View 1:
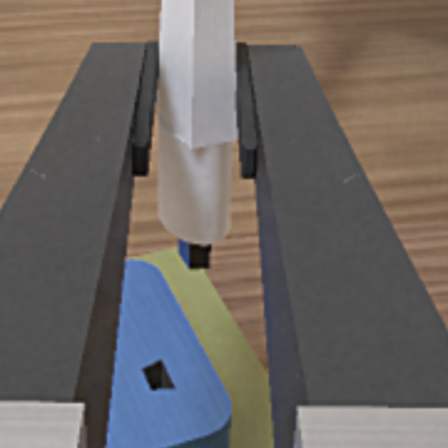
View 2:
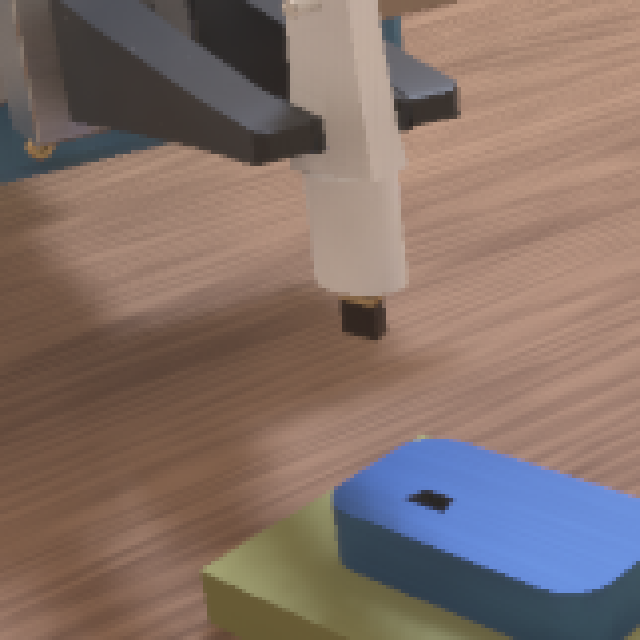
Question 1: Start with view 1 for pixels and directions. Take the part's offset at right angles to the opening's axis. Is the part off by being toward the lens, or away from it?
Toward the lens, 3.1 mm.
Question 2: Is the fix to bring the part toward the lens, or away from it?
Away from the lens, 3.1 mm.
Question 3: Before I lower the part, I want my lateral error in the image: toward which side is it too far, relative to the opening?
The right.
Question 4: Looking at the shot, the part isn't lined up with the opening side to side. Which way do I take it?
Left
